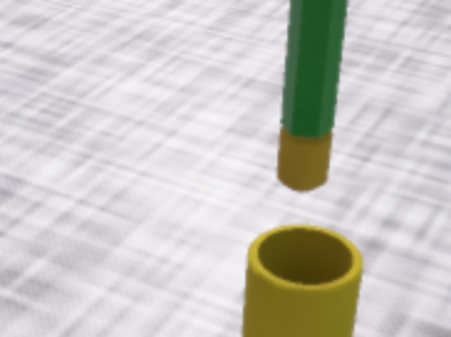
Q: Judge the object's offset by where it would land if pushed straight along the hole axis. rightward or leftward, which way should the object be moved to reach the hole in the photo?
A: rightward
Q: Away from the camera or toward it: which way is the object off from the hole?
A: toward
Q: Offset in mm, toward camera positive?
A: 2.3 mm
